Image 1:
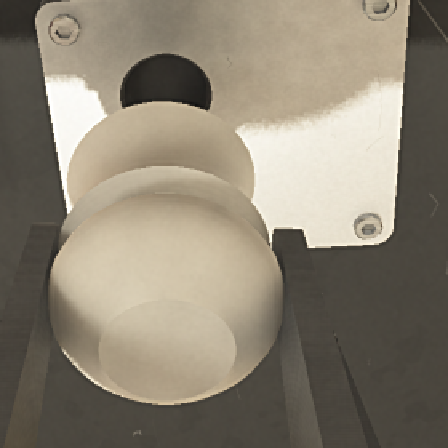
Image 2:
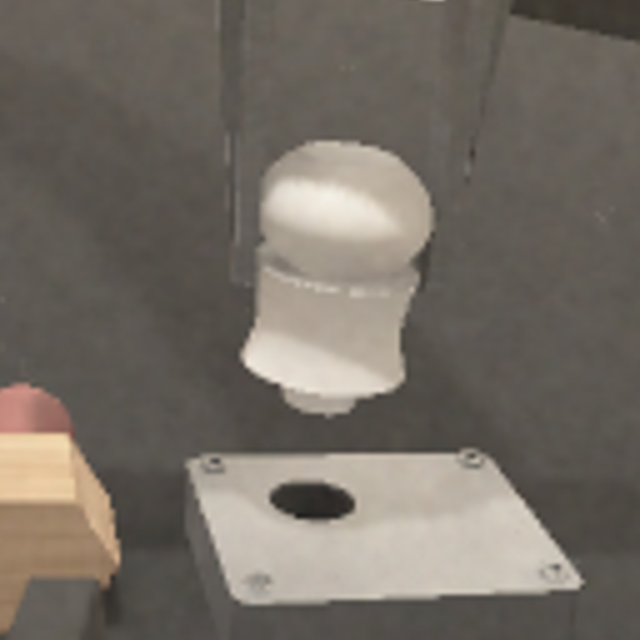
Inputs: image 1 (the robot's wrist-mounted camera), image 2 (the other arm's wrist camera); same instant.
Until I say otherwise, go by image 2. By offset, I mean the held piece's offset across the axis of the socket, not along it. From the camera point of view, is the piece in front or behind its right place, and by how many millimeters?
In front, 1.4 mm
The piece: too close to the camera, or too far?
Too close
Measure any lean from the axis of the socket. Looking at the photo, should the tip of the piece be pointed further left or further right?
It should be pointed further right.
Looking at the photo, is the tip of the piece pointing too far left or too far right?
It's pointing too far left.
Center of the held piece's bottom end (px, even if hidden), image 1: [159, 161]
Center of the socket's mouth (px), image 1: [165, 95]
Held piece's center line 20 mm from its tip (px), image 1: [162, 228]
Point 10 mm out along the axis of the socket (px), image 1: [165, 120]
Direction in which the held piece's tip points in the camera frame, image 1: [0.03, -0.52, 0.85]
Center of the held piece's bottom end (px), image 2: [318, 400]
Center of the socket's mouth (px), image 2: [312, 500]
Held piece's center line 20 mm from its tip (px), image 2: [331, 301]
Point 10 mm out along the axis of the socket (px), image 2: [316, 456]
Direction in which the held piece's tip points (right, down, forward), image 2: [-0.13, 0.84, 0.52]
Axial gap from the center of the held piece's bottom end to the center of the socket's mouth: 22.7 mm
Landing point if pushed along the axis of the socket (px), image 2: [309, 503]
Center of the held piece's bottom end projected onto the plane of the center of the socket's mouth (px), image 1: [161, 101]
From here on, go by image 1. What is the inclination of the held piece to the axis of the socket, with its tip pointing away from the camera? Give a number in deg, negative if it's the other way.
0
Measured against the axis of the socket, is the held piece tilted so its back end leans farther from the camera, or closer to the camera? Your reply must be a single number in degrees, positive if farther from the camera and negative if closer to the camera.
0
